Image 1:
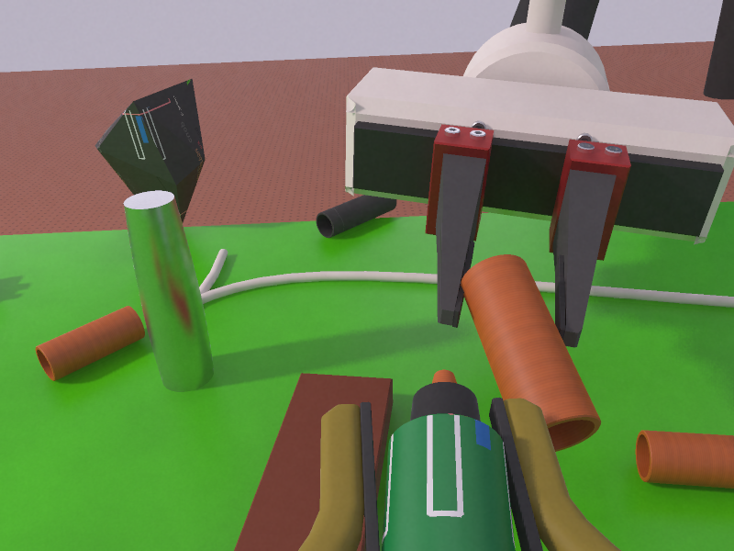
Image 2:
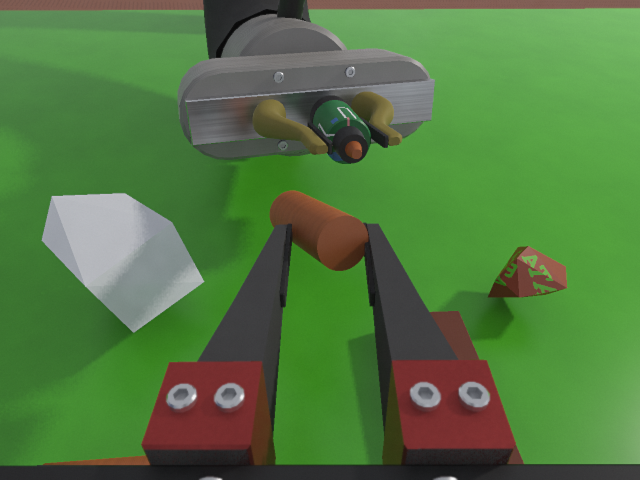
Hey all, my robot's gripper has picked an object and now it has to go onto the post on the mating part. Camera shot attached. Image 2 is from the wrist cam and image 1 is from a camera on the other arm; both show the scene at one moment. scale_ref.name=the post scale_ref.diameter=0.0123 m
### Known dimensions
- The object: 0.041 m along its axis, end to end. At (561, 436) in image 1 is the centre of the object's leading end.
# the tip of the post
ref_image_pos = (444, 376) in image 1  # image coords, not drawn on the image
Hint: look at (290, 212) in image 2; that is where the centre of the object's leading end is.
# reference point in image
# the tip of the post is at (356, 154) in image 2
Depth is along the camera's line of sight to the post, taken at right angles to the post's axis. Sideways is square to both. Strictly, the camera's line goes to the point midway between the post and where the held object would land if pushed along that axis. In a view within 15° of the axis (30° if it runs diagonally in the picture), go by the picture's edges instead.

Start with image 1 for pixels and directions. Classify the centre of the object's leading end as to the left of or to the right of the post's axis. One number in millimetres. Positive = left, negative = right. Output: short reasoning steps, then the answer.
Leading end at (561, 436), post at (444, 376)
Gap along the axis ≈ 3.1 mm
Pushed straight on, it lands at (563, 449)
Its miss has a component of 110.4 px right
Scale that way ≈ 5.46 px/mm
Offset = 110.4 / 5.46 = 20.2 mm
So: -20.2

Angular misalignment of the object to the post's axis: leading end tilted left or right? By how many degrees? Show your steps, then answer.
Leading end at (561, 436)
30 mm back along its center line: (510, 315)
If it were straight, that would be at (541, 329)
The difference has a component of 30.3 px left
At about 4.41 px/mm, that's 30.3 / 4.41 = 6.9 mm
Its back end leans asin(6.9 / 30) = 13° that way, so its leading end points right
So: 13° right

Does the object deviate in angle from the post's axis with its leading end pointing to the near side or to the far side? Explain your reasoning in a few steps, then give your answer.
Leading end at (561, 436)
30 mm back along its center line: (510, 315)
If it were straight, that would be at (541, 329)
The difference has a component of 22.2 px to the near side
At about 3.06 px/mm, that's 22.2 / 3.06 = 7.3 mm
Its back end leans asin(7.3 / 30) = 14° that way, so its leading end points to the far side
So: Far side

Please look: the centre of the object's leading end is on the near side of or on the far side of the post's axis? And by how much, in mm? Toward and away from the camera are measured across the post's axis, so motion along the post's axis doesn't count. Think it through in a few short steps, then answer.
Image 1: leading end at (561, 436), post at (444, 376)
Image 2: leading end at (290, 212), post at (356, 154)
Let g be the gap along the axis, d the offset away from image 1's camera, and s the offset to the right in image 1
s ≈ 20.2 mm
In image 1 it looks -11.8 mm out along the axis: 0.76 g - 0.65 d + 0.08 s = -11.8
In image 2 it looks 3.0 mm out along the axis: 0.39 g + 0.63 d - 0.67 s = 3.0
Solving: g = 3.1 mm, d = 24.3 mm
So: 24.3 mm to the far side
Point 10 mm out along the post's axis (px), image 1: (443, 336)
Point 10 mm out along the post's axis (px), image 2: (363, 163)
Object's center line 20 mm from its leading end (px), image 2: (313, 225)
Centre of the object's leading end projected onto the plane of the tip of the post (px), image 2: (290, 209)

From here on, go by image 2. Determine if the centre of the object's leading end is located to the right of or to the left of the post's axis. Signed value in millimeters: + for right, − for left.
-30.2

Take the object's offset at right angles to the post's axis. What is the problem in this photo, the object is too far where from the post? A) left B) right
A
